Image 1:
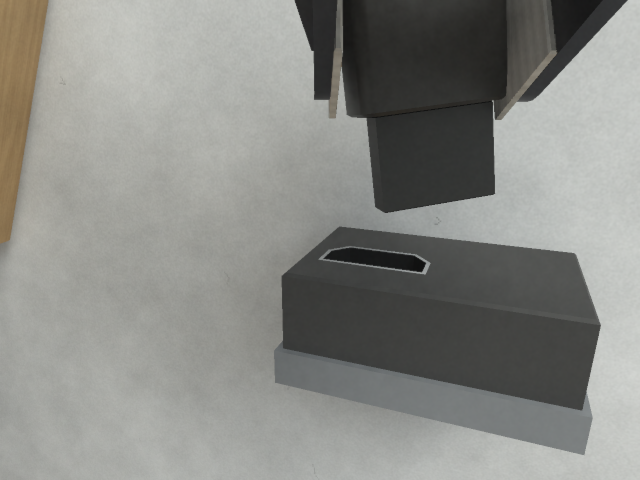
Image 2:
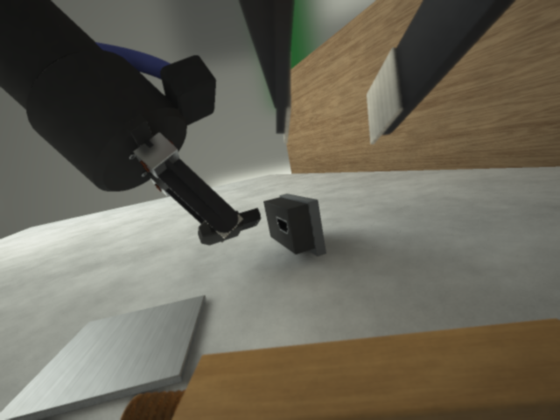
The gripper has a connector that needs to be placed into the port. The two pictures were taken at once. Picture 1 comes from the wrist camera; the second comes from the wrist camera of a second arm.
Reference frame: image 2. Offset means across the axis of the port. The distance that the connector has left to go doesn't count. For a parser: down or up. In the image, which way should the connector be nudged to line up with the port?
down
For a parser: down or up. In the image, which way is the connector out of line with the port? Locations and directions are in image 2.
up
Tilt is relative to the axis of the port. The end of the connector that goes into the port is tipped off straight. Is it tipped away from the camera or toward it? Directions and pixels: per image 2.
away
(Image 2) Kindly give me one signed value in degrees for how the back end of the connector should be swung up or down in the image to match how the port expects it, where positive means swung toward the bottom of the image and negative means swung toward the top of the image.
-2°
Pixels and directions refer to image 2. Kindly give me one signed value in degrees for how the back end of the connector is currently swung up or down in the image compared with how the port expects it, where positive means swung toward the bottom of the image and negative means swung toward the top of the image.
+2°
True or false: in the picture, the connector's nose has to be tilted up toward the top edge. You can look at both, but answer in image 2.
False
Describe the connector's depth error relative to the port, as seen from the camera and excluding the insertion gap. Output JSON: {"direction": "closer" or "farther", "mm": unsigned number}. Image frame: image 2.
{"direction": "farther", "mm": 9.4}
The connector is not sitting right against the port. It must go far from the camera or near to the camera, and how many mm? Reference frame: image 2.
Near to the camera, by 9.4 mm.
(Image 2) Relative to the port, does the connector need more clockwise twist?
Yes.
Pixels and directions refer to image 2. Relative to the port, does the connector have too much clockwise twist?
No.
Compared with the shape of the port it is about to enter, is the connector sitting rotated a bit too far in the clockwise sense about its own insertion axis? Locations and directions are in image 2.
No
